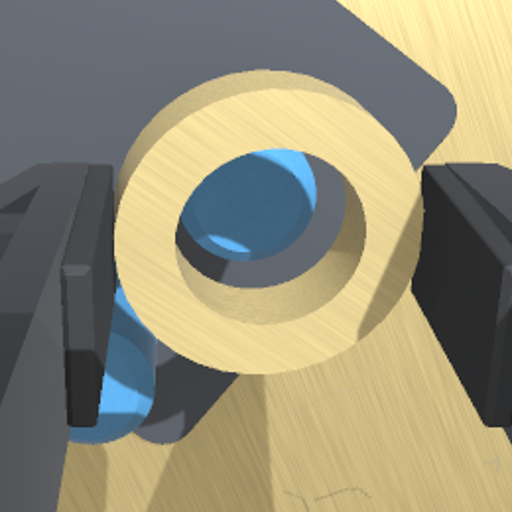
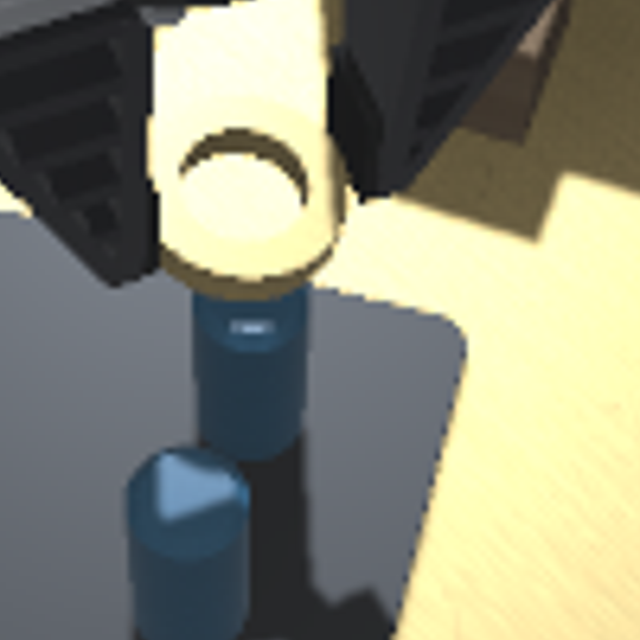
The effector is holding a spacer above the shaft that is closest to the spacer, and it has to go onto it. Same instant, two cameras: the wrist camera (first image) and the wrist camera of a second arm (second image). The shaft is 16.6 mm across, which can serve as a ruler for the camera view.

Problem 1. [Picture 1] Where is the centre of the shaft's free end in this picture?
(247, 202)

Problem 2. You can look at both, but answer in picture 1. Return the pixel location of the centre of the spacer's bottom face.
(258, 209)

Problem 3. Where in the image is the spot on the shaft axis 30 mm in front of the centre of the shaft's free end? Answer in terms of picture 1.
(278, 328)

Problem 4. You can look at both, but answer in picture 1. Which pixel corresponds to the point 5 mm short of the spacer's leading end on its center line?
(267, 231)

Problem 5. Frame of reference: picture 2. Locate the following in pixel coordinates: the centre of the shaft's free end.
(251, 292)

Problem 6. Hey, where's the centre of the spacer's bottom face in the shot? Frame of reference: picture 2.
(238, 209)

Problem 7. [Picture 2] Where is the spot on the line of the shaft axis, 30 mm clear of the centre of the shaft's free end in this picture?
(253, 171)

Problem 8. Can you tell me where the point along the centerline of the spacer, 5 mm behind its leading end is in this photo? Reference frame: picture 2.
(242, 190)

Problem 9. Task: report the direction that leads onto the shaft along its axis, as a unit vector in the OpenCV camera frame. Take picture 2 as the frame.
[0.01, 0.59, 0.80]

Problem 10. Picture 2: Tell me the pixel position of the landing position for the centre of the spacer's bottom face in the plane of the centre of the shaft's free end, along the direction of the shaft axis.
(237, 267)

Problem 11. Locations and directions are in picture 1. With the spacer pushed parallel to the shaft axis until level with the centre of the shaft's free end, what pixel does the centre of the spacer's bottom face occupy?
(246, 165)

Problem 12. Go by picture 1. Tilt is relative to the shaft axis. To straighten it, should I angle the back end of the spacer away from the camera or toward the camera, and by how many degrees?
Toward the camera, 5 degrees

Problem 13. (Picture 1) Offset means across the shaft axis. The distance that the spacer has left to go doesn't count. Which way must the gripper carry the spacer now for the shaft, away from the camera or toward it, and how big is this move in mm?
Away from the camera, 4.5 mm.

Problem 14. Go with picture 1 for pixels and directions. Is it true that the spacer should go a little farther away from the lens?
Yes
